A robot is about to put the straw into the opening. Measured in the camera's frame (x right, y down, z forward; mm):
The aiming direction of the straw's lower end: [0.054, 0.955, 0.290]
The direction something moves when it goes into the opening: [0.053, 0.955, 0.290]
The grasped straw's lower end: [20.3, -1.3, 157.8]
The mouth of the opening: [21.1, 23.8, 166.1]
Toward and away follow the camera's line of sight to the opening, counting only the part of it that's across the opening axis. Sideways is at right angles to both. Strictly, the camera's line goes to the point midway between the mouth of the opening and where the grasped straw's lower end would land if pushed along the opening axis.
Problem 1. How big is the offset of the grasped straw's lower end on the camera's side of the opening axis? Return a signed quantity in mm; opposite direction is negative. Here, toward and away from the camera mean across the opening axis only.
0.6

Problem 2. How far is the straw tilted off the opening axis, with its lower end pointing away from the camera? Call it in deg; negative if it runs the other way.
0.0

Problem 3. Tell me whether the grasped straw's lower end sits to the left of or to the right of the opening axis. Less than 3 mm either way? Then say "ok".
ok

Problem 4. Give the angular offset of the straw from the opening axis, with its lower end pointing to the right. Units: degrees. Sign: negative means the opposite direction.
0.0
